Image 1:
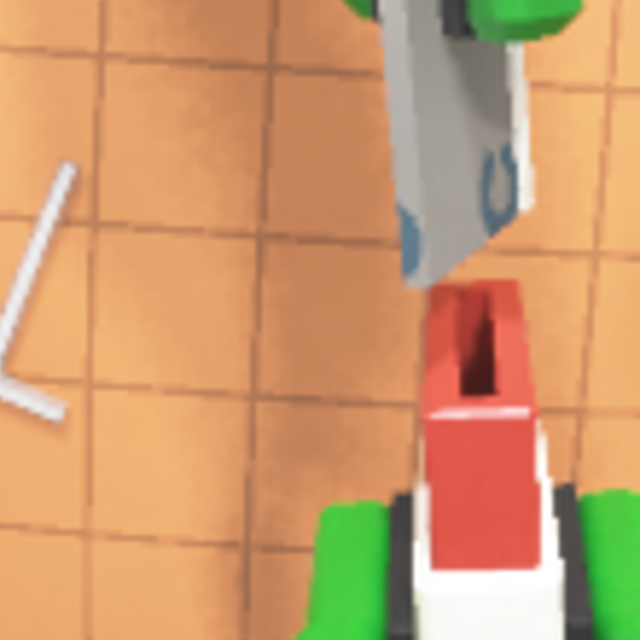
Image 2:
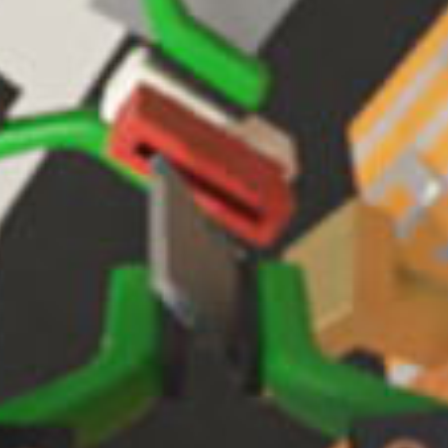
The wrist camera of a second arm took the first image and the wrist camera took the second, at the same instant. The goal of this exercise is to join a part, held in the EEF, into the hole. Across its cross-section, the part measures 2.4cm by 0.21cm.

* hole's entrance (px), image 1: (476, 338)
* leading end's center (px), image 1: (474, 244)
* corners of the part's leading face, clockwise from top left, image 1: (404, 289), (512, 205), (534, 205), (430, 290)
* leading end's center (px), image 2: (201, 213)
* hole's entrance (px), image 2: (201, 184)
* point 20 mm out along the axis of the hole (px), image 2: (203, 256)
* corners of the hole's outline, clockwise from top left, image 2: (140, 137), (271, 215), (260, 229), (129, 151)
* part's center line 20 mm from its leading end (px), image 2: (209, 290)
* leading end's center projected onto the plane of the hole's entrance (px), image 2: (200, 185)
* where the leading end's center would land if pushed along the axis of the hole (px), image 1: (479, 338)
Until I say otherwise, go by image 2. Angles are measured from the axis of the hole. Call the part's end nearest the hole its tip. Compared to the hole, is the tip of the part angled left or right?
Left.
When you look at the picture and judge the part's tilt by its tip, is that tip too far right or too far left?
The tip is too far left.
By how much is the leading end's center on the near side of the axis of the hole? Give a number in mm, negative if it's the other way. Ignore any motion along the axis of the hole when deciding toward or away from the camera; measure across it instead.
0
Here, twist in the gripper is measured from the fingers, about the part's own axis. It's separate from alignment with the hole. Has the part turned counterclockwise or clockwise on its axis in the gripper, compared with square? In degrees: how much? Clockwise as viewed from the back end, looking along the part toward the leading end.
31 degrees counterclockwise
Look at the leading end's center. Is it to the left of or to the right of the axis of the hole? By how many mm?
0 mm
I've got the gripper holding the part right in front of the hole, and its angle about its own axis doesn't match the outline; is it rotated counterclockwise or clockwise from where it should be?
It's rotated 22° clockwise from where it should be.
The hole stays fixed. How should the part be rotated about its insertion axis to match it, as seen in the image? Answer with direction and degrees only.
counterclockwise 22 degrees
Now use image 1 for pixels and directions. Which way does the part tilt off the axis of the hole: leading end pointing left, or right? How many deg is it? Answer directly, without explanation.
2 degrees right
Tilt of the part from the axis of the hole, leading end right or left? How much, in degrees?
2 degrees right
